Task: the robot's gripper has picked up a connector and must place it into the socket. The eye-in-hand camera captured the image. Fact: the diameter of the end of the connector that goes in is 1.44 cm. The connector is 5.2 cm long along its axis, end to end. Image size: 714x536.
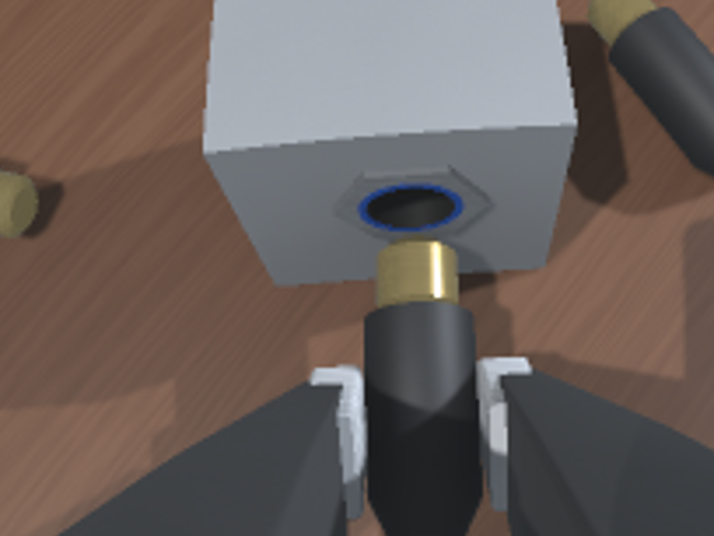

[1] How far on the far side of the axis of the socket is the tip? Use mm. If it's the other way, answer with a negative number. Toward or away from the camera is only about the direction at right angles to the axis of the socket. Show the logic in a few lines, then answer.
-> Tip at (415, 246), socket at (410, 208)
Gap along the axis ≈ 1.9 mm
Pushed straight in, it lands at (415, 237)
Its miss has a component of 28.7 px away from the camera
Scale that way ≈ 2.48 px/mm
Offset = 28.7 / 2.48 = 11.6 mm
So: 11.6

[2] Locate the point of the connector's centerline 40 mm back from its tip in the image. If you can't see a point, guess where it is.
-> (424, 468)

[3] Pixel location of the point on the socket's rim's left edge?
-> (366, 211)

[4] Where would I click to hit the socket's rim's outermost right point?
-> (455, 206)

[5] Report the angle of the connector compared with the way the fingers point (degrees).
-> 57°

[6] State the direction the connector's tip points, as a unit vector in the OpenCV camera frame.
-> [-0.04, -0.97, 0.22]

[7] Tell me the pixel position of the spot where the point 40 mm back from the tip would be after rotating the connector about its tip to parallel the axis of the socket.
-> (428, 467)
